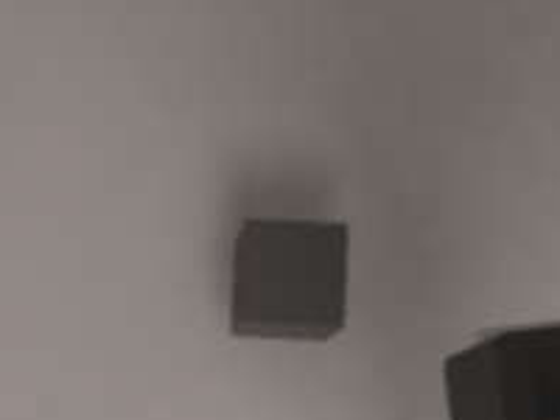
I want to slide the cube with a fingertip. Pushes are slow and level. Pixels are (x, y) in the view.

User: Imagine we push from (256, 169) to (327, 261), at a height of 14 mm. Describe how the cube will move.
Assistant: It slides, and turns clockwise by about 25° (seen from above).
